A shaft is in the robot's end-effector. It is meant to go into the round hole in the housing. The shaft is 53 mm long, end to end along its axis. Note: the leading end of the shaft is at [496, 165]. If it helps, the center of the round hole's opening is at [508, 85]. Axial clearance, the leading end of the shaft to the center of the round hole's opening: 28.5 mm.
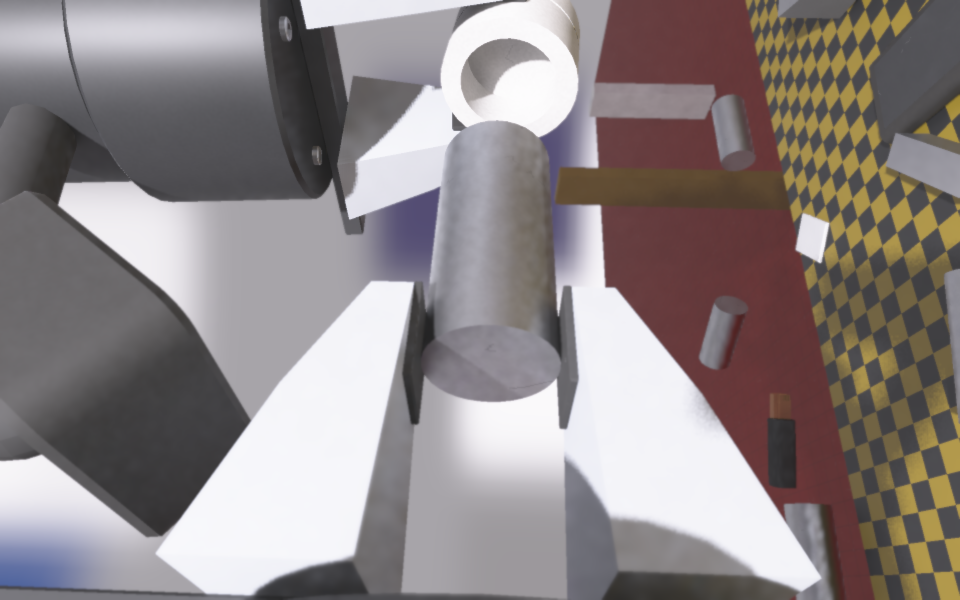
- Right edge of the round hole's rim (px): [556, 93]
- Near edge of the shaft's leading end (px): [503, 120]
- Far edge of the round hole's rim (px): [501, 125]
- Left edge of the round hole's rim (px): [460, 76]
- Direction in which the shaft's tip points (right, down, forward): [0.03, -0.77, 0.63]
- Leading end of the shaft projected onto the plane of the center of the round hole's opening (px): [508, 93]

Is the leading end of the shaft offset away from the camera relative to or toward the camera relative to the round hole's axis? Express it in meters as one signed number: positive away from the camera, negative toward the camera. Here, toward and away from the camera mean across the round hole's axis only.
0.0022

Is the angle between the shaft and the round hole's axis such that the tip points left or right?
Left

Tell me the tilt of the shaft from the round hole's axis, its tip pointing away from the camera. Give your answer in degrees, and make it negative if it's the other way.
1
